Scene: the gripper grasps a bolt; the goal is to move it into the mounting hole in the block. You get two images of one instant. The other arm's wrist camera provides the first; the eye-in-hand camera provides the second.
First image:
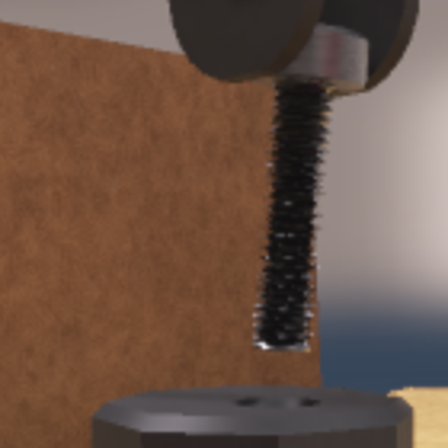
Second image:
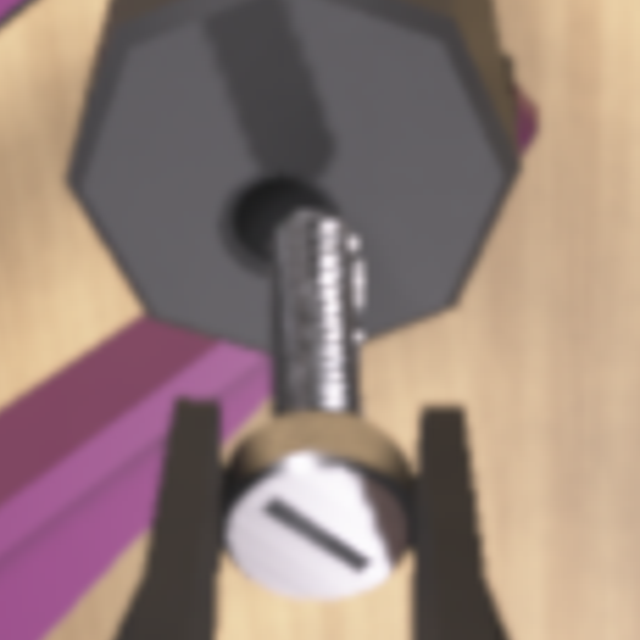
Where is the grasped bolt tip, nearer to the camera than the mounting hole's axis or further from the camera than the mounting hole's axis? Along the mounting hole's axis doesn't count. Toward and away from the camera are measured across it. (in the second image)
nearer

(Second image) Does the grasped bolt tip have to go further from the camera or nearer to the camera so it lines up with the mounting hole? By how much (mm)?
further, 1.4 mm

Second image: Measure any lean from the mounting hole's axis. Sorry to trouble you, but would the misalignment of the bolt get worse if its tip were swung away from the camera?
No

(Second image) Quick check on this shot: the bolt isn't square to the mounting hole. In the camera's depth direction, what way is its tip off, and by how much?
Toward the camera, 5.7°
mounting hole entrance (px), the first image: (276, 402)
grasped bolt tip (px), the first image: (280, 348)
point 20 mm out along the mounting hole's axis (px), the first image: (275, 188)
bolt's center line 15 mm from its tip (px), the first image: (294, 190)
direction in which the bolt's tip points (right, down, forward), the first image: [-0.08, 0.97, 0.22]
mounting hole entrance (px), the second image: (280, 226)
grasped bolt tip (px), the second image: (313, 244)
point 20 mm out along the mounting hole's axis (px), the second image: (273, 380)
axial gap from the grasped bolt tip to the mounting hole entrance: 5.0 mm
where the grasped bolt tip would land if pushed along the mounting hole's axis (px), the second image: (314, 210)
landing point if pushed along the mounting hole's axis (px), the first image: (280, 399)
